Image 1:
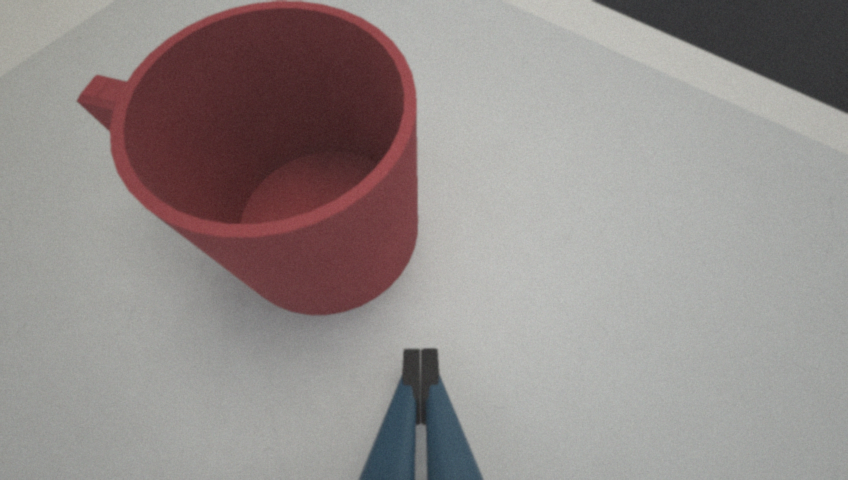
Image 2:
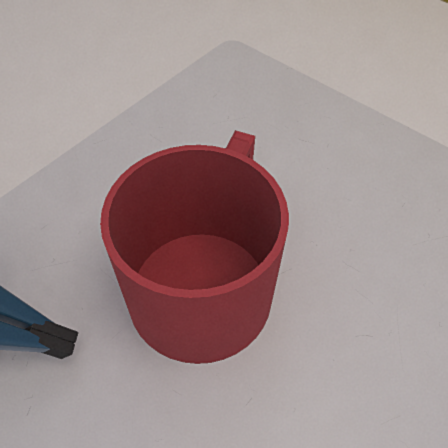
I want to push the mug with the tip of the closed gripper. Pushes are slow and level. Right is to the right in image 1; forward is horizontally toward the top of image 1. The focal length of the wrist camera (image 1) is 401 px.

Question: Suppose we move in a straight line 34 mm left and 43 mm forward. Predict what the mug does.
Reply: It slides along with almost no turn.

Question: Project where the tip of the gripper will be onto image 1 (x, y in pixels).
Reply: (339, 252)

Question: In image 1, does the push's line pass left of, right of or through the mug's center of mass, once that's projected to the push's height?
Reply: Through it

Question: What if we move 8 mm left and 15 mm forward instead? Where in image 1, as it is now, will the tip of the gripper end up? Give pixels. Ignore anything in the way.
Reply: (399, 321)
